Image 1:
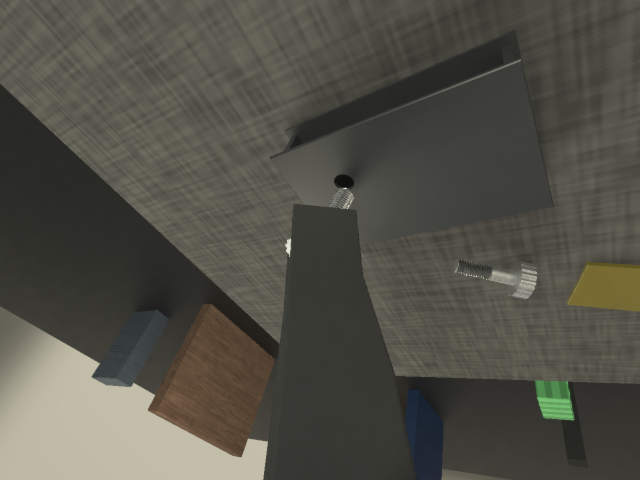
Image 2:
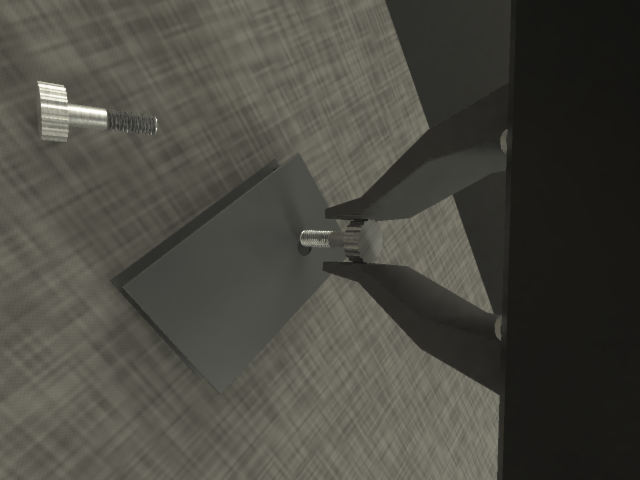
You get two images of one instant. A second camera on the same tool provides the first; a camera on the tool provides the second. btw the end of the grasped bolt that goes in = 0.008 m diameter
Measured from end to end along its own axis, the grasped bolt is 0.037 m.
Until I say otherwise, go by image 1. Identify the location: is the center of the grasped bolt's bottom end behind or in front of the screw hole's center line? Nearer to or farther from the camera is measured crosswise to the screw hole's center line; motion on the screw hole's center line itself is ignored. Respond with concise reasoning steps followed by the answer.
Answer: Image 1: tip at (345, 194), screw hole at (344, 182)
Image 2: tip at (305, 238), screw hole at (304, 246)
Let g be the gap along the axis, d the offset away from image 1's camera, and s the offset to the right in image 1
s ≈ 2.1 mm
In image 1 it looks 4.8 mm out along the axis: 0.66 g + 0.75 d - 0.01 s = 4.8
In image 2 it looks -4.2 mm across the axis (down is positive): -1.0 d - 0.02 s = -4.2
Solving: g = 2.6 mm, d = 4.2 mm
=> Behind

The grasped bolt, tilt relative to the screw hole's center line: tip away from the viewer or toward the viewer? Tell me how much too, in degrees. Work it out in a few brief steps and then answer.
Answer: Tip at (345, 194)
10 mm back along its center line: (336, 209)
If it were straight, that would be at (340, 210)
The difference has a component of 0.2 px toward the viewer
At about 1.69 px/mm, that's 0.2 / 1.69 = 0.1 mm
Its tail end leans asin(0.1 / 10) = 1° that way, so its tip points away from the viewer
=> Away, 1 deg
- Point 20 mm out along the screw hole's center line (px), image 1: (333, 214)
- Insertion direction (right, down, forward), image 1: [0.25, -0.74, 0.63]
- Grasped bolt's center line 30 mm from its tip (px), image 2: (356, 240)
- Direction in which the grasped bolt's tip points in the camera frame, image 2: [-0.76, -0.04, 0.65]
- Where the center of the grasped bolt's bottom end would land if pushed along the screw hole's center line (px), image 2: (301, 238)
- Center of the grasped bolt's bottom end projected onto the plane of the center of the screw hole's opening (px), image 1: (346, 190)

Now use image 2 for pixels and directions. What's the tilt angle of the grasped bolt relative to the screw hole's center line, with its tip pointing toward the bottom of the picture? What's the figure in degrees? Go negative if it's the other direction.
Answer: -1

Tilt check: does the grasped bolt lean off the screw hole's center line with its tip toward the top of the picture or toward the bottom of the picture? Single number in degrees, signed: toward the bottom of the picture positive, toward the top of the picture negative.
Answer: -1
